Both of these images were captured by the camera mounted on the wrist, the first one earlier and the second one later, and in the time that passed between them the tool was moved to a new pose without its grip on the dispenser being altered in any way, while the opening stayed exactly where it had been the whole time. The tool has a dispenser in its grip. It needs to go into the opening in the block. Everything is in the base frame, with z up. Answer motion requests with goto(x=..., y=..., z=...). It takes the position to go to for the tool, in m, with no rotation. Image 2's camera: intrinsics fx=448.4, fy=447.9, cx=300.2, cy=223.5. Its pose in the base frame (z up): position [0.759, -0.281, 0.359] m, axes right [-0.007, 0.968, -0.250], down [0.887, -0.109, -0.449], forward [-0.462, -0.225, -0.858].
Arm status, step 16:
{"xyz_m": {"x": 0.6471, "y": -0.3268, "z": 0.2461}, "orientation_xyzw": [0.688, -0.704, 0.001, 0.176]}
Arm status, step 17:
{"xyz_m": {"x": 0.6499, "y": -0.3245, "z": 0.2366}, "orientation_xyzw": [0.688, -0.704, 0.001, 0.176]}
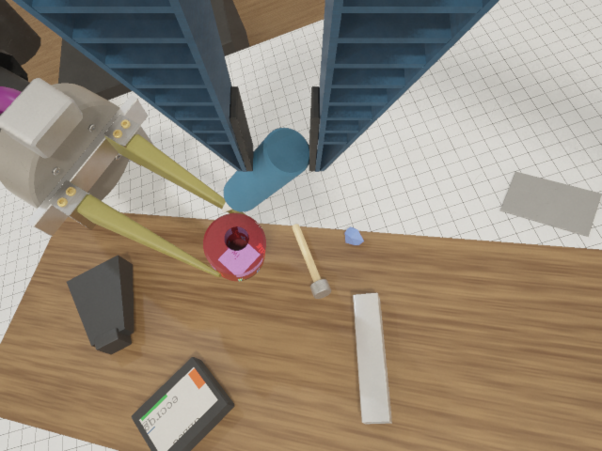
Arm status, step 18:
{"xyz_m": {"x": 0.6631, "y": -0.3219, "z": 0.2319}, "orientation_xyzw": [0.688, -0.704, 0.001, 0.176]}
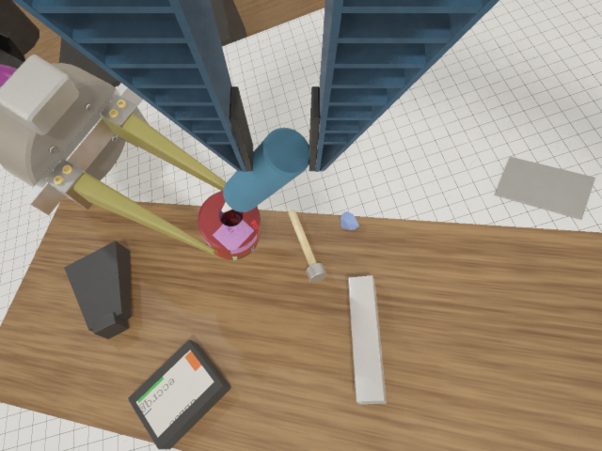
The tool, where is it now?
{"x": 0.6631, "y": -0.3219, "z": 0.2319}
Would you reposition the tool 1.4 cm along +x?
goto(x=0.6771, y=-0.3219, z=0.2319)
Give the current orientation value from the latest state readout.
[0.688, -0.704, 0.001, 0.176]
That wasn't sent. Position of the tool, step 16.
{"x": 0.6471, "y": -0.3268, "z": 0.2461}
